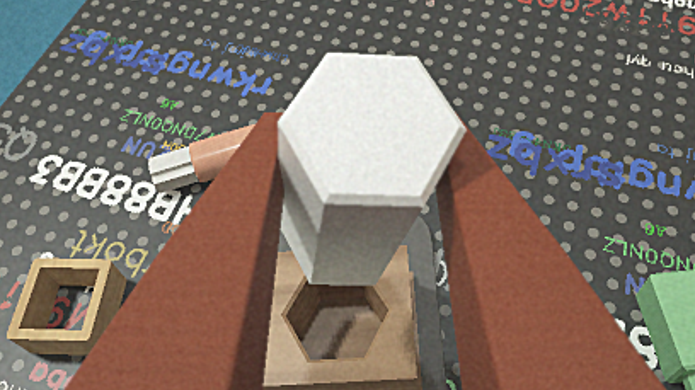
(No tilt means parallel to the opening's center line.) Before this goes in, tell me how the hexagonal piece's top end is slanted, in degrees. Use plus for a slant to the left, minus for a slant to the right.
-7°
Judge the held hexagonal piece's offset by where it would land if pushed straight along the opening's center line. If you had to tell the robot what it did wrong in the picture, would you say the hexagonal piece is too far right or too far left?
I'd say it's too far right.
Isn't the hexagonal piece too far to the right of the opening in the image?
Yes
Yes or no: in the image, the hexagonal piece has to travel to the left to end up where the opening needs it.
Yes
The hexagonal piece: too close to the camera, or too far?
Too far
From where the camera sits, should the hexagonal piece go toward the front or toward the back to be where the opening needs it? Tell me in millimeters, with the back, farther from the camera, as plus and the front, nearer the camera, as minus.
-1.9 mm
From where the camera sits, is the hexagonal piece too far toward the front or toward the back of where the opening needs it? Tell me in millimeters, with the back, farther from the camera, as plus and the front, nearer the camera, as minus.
+1.9 mm
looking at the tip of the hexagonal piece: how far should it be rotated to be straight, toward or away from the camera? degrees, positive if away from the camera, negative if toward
-12°
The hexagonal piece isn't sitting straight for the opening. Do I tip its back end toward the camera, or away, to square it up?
Away
